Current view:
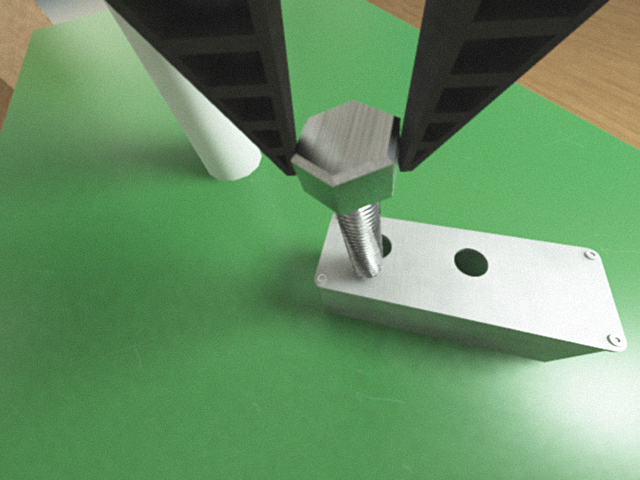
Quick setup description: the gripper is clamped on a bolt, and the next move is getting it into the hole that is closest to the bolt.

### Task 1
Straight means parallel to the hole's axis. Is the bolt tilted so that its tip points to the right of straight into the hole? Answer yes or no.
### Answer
yes
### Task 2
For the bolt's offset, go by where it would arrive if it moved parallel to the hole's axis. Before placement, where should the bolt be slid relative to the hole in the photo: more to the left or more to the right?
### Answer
It should be slid more to the right.
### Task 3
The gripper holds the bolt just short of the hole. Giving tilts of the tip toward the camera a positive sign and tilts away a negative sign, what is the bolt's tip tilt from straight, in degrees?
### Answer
-5.5°
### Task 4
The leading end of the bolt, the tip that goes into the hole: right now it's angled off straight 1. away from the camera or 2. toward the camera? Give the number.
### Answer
1
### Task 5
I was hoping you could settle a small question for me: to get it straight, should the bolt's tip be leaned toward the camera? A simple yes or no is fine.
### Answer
Yes
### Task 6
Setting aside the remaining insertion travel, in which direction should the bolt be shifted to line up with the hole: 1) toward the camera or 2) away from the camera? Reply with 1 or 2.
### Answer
2
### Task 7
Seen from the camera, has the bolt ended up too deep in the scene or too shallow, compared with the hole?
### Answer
Too shallow
